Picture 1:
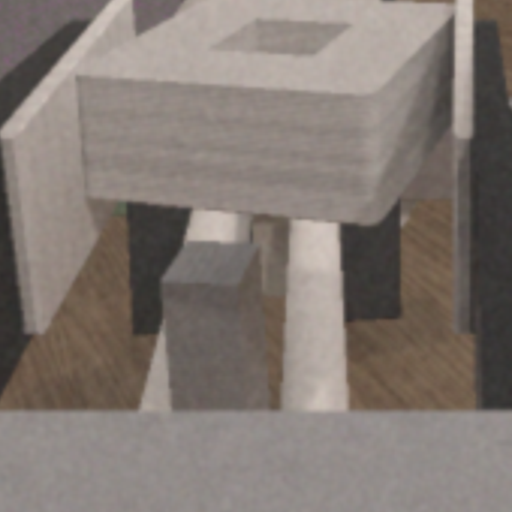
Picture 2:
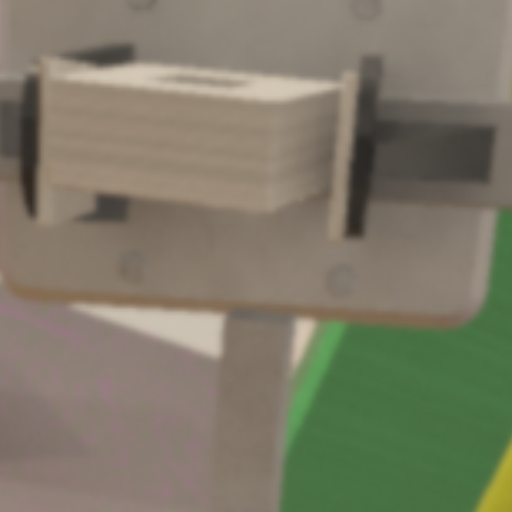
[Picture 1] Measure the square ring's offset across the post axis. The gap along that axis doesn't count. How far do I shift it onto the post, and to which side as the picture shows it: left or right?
7.7 mm to the left
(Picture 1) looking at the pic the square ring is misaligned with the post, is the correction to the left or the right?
to the left
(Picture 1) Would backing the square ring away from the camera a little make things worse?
No
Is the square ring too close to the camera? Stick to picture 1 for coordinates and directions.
Yes.
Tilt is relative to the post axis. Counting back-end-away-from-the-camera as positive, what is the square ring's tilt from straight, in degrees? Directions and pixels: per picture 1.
3 degrees
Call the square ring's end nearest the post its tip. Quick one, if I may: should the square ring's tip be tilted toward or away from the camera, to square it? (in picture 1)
Away
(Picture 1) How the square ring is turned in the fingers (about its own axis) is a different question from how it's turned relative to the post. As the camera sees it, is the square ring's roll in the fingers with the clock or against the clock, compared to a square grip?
with the clock
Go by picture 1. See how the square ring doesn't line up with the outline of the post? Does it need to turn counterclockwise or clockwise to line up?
counterclockwise
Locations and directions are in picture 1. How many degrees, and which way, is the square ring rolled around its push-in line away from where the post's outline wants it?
8° clockwise.
